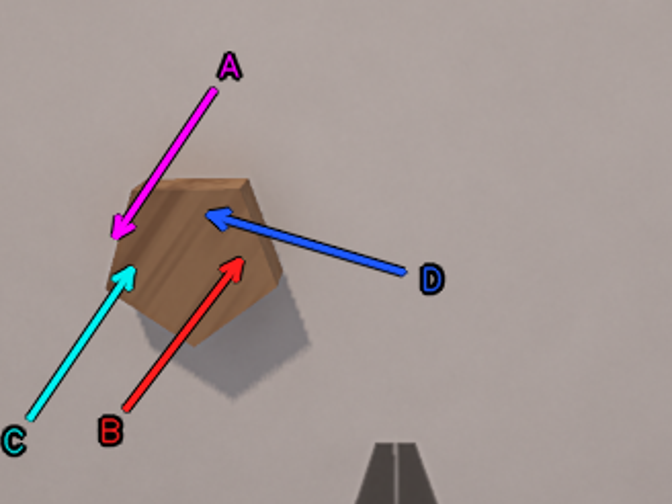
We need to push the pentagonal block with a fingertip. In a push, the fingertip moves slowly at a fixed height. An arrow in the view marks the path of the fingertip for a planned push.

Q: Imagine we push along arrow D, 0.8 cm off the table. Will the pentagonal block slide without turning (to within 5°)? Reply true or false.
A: false
